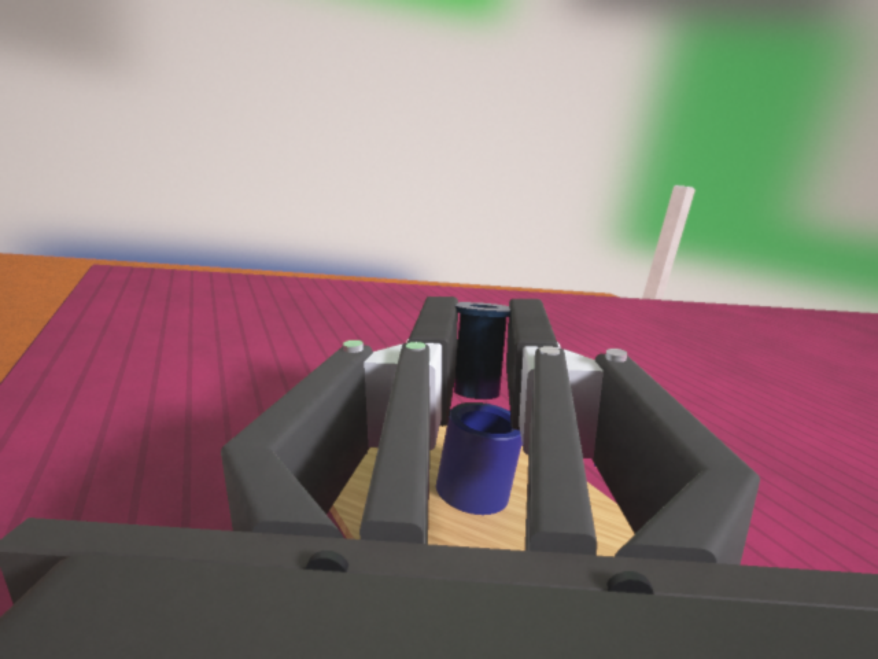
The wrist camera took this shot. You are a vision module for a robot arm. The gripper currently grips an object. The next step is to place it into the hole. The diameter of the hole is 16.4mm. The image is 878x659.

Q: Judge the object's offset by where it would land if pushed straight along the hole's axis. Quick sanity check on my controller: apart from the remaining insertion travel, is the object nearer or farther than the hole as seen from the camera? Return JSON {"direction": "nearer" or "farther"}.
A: {"direction": "farther"}
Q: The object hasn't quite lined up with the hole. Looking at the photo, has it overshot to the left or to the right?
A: It has overshot to the left.
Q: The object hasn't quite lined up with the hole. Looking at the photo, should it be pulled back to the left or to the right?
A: It should be pulled back to the right.
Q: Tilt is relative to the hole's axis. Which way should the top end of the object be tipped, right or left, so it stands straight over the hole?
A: It should be tipped right.
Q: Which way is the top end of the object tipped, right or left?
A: It's tipped left.
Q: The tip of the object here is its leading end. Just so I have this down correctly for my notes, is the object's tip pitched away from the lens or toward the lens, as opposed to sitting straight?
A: Toward
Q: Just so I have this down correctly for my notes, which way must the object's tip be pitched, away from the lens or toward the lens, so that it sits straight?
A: Away
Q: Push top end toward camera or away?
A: toward
